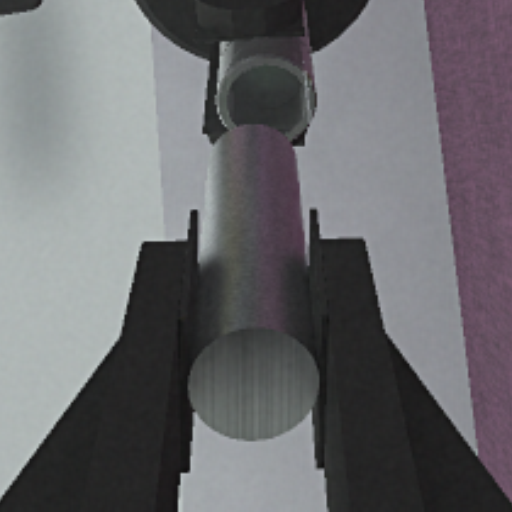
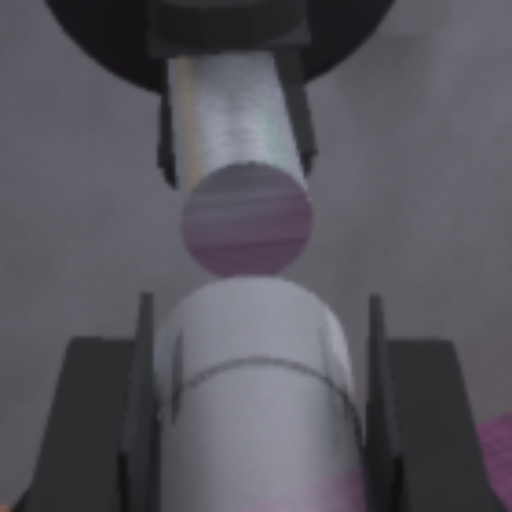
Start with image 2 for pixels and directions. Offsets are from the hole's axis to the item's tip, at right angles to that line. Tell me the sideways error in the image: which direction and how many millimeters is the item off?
Right, 0.7 mm
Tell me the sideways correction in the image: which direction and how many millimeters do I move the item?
Left, 0.7 mm
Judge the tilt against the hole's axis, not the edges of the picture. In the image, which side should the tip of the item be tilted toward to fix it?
Left
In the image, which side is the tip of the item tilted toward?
Right
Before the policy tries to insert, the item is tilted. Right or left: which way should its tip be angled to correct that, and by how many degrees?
Left, 3 degrees
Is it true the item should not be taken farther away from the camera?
No
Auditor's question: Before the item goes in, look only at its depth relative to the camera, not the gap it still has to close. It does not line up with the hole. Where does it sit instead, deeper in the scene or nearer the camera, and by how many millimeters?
Nearer the camera, 2.2 mm
